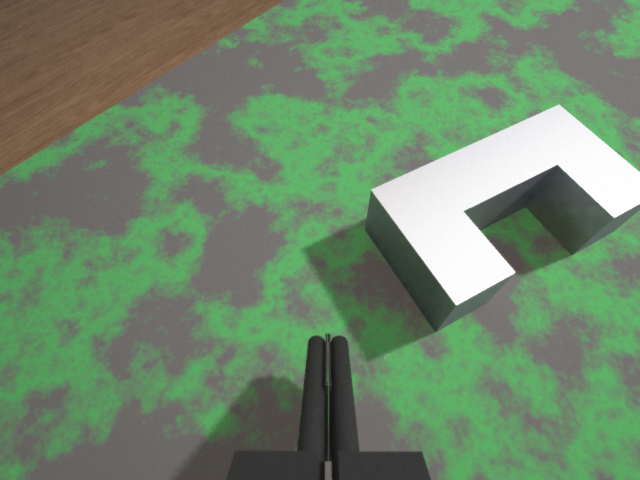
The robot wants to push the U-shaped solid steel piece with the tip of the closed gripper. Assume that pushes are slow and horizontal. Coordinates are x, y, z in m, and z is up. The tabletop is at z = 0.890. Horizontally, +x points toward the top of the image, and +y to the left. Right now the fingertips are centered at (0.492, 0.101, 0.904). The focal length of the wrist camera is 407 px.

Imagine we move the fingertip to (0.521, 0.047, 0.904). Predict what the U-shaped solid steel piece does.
It slides, and turns counterclockwise by about 10° (seen from above).

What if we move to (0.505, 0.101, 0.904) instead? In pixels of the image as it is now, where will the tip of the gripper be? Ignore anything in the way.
(327, 326)
